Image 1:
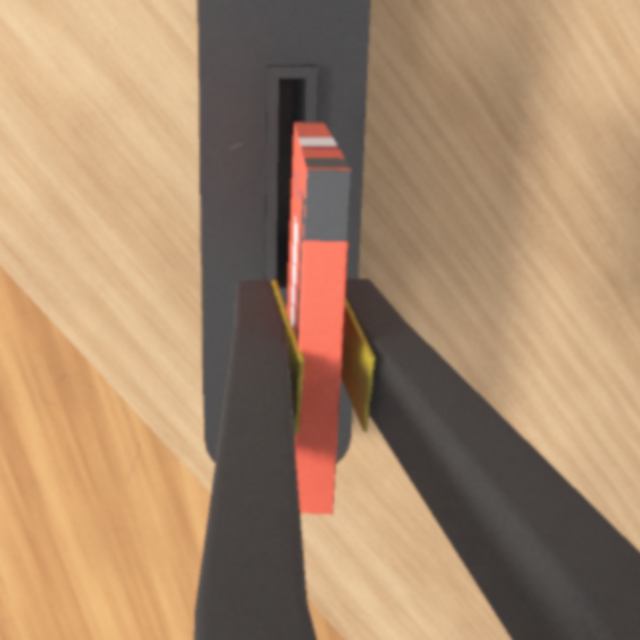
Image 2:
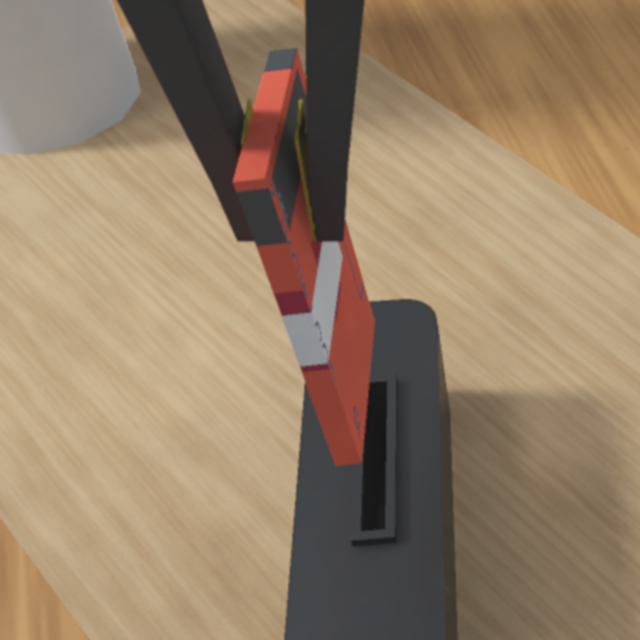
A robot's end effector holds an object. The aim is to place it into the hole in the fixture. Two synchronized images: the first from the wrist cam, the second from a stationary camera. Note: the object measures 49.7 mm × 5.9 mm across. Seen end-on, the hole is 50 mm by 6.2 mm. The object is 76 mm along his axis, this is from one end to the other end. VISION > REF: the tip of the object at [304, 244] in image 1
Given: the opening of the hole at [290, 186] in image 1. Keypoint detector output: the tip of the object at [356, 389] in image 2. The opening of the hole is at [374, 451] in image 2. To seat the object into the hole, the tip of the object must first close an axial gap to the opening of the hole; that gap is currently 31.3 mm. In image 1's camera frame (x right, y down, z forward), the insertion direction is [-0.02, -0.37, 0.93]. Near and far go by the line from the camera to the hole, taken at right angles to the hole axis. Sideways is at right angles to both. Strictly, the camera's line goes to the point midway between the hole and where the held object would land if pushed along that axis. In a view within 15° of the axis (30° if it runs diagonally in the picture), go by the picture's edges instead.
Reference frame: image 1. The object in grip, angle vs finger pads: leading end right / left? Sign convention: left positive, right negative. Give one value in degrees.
-8
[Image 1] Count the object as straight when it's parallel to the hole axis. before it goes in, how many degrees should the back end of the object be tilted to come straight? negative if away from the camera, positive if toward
-7°
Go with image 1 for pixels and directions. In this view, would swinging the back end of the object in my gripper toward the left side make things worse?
Yes
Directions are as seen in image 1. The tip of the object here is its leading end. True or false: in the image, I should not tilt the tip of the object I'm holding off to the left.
False
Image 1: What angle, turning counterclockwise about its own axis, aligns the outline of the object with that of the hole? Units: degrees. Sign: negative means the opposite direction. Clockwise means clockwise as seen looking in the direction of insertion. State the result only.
+1
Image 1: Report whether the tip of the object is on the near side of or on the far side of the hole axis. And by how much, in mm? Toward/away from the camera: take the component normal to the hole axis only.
far side, 4.3 mm
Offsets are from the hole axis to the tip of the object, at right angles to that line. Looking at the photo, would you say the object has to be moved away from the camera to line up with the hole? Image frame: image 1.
No
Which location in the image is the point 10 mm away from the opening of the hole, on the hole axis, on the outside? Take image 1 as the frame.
[294, 197]
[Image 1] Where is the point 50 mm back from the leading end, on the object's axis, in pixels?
[313, 303]
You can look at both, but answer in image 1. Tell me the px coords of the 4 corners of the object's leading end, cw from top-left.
[294, 122], [324, 123], [313, 359], [285, 358]
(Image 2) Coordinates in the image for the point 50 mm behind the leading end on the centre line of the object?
[303, 220]
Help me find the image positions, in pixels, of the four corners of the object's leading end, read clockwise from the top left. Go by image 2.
[352, 324], [375, 321], [361, 463], [335, 466]
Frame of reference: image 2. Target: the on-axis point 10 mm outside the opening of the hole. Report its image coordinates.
[369, 428]
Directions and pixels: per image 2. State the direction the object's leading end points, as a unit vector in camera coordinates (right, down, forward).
[0.09, 0.71, 0.70]
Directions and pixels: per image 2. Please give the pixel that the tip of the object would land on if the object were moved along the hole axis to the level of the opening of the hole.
[374, 465]
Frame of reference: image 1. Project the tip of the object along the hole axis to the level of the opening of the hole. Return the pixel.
[290, 206]
